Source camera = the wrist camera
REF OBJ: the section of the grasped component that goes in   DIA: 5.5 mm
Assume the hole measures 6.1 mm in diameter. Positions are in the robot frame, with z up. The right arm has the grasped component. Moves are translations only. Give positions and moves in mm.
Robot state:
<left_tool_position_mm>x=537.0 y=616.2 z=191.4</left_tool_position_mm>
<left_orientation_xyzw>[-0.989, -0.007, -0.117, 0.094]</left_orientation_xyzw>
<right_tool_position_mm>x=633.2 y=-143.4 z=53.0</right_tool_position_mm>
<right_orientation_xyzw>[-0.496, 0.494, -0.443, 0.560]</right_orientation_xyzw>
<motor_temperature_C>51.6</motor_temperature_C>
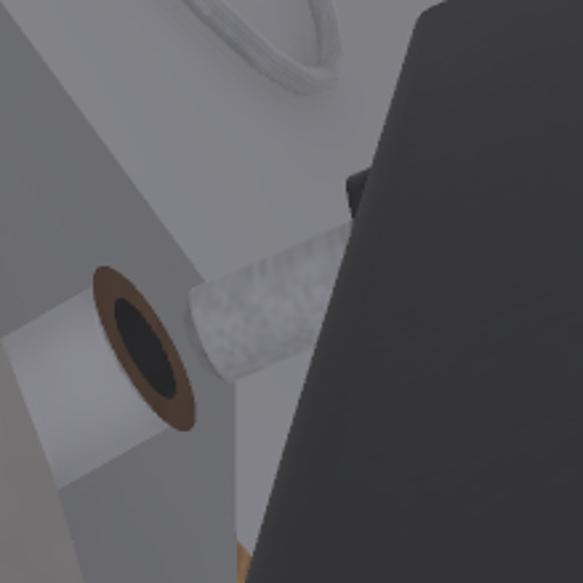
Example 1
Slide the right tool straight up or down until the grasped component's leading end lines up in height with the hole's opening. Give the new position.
x=633.2 y=-143.4 z=50.4
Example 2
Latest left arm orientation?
[-0.989, -0.007, -0.117, 0.094]
